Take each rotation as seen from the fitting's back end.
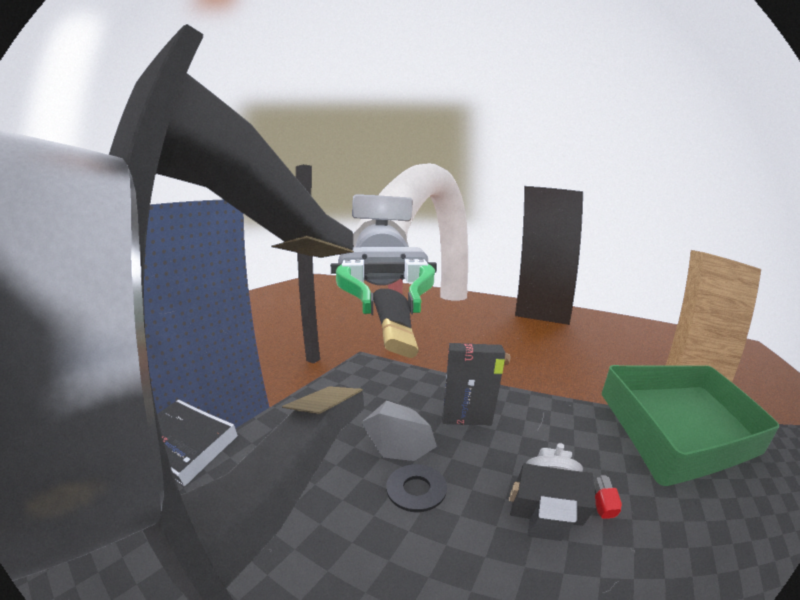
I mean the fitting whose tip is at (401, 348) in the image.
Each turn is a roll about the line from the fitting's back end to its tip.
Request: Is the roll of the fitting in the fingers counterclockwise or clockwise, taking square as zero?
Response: Counterclockwise

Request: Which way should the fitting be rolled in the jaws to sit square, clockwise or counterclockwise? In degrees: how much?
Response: 24° clockwise
